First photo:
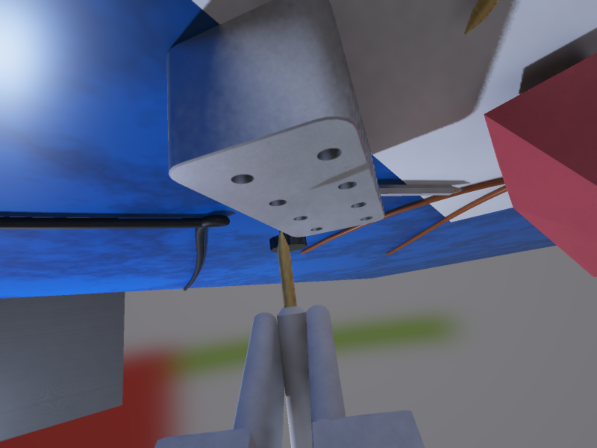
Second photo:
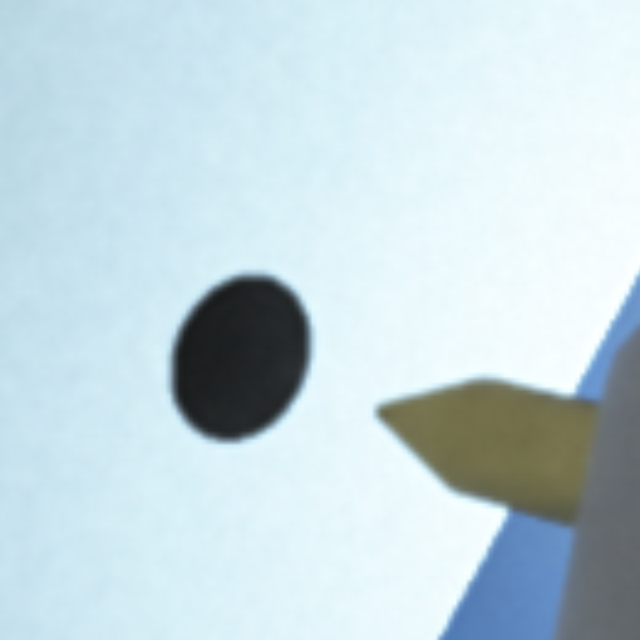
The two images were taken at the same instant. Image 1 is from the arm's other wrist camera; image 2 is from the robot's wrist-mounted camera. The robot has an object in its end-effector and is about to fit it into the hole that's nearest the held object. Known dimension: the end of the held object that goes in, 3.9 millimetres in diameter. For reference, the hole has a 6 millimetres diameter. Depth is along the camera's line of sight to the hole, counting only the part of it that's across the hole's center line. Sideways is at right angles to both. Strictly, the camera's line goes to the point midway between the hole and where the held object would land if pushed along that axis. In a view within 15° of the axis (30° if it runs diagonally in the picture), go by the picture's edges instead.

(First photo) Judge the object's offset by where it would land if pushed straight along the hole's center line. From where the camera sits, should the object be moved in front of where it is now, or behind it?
behind
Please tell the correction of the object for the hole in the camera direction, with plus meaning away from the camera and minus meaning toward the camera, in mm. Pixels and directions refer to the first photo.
+0.6 mm
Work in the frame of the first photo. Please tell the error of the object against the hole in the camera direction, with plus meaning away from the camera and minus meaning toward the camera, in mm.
-0.6 mm
